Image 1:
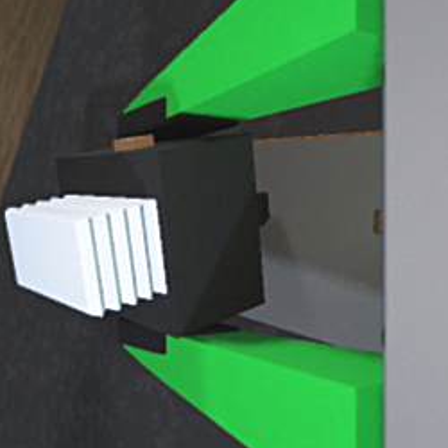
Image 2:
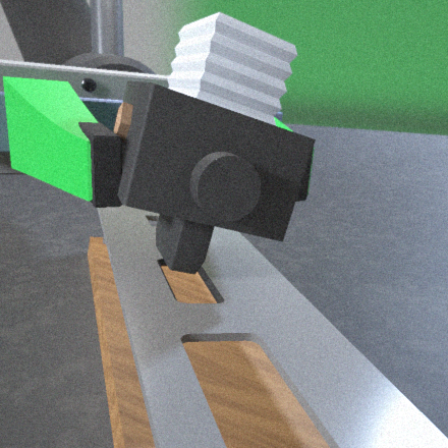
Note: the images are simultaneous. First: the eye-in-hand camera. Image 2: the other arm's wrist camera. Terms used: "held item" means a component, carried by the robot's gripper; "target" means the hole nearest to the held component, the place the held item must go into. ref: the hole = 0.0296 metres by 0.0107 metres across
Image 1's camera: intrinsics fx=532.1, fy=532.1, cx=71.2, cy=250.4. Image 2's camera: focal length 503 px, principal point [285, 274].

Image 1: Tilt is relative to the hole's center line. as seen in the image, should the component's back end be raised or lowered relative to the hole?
it should be raised.
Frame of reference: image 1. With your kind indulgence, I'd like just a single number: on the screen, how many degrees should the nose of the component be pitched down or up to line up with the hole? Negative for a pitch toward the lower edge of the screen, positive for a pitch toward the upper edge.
-9°
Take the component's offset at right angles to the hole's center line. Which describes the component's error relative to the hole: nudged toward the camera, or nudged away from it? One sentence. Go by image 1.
It's nudged toward the camera.
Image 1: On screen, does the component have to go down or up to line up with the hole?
Down
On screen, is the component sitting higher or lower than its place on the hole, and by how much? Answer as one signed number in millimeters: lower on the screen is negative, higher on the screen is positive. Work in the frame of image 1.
+1.1 mm
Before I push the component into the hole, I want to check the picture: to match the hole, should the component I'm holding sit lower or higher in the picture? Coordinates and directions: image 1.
lower
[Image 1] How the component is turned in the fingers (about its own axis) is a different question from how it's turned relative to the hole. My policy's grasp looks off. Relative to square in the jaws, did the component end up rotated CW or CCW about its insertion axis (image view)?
CW
